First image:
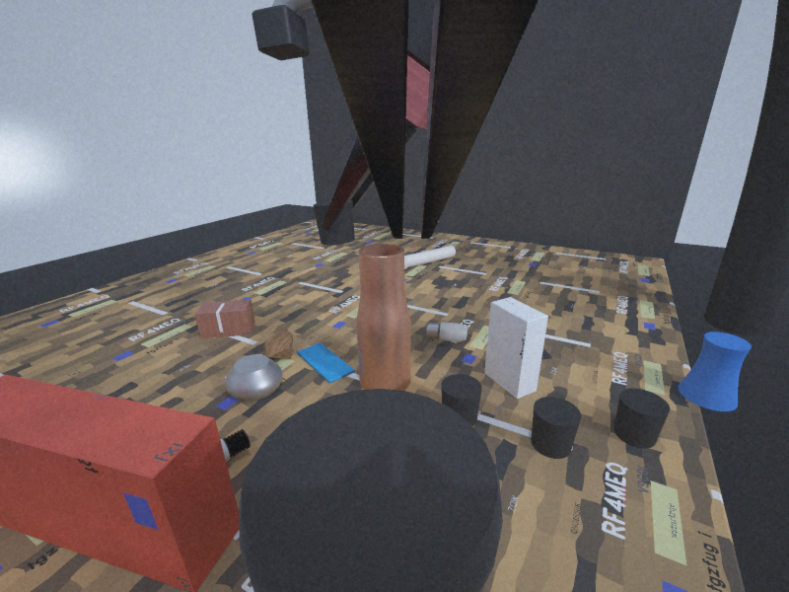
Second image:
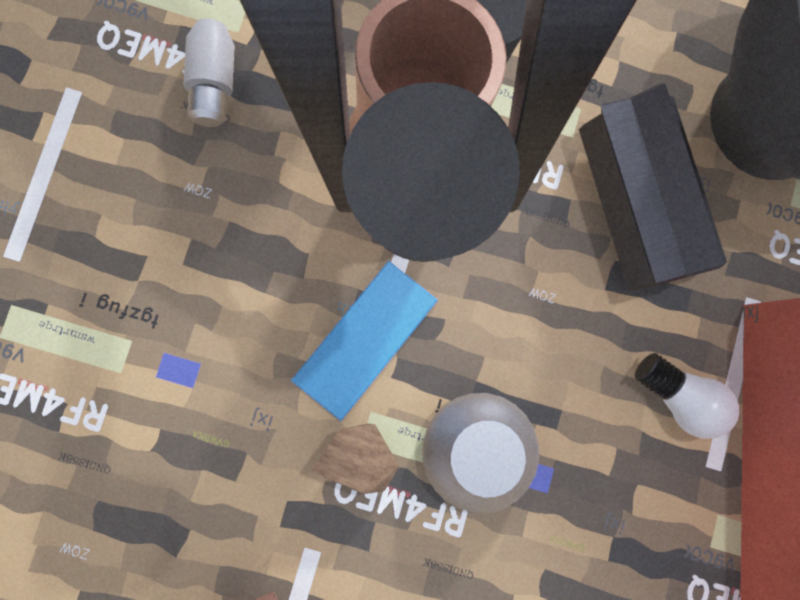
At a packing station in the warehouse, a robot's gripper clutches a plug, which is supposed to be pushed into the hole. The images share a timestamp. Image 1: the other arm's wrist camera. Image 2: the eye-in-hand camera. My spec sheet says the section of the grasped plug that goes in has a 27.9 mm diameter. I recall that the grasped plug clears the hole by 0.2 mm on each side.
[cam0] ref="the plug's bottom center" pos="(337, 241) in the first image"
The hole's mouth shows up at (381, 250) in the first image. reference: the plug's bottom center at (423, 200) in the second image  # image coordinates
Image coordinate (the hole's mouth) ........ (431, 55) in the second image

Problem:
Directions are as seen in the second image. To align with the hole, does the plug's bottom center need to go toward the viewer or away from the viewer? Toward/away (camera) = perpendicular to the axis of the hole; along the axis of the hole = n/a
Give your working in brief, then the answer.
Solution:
The second image: bottom at (423, 200), hole at (431, 55)
The first image: bottom at (337, 241), hole at (381, 250)
Let g be the gap along the axis, d the offset away from the second image's camera, and s the offset to the right in the second image
s ≈ 6.7 mm
In the second image it looks -28.5 mm out along the axis: 0.47 g + 0.88 d - 0.04 s = -28.5
In the first image it looks 7.8 mm out along the axis: 0.96 g - 0.14 d - 0.25 s = 7.8
Solving: g = 4.8 mm, d = -34.7 mm
Answer: Away
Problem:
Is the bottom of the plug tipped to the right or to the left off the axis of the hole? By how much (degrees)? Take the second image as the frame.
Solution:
2° right
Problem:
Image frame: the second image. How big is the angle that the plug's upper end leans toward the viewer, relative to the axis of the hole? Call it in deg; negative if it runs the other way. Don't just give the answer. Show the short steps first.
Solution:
If it were straight, the plug would be seen about 15° from end-on
It's seen about 10° from end-on
Its upper end leans 15 - 10 = 5° toward the viewer, so its bottom points away from the viewer
Answer: +5
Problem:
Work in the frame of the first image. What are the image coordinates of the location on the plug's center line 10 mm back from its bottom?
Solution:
(336, 228)
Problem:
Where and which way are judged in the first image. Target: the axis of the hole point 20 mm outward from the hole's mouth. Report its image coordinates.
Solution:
(380, 223)
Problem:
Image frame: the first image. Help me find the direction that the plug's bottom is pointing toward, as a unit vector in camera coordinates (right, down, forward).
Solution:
[0.09, 0.94, 0.33]
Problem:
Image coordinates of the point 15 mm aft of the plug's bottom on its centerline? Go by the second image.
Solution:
(427, 187)
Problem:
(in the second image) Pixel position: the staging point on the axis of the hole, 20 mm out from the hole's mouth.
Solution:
(442, 4)
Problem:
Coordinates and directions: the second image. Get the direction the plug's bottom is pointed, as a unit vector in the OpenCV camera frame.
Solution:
[0.00, 0.00, 1.00]
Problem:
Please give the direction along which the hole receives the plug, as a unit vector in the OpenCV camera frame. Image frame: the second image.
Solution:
[-0.06, 0.09, 0.99]
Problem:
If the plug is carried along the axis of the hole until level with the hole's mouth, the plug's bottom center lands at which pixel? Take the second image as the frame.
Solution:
(421, 206)
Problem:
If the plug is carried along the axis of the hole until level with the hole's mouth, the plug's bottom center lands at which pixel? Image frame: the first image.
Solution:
(338, 247)
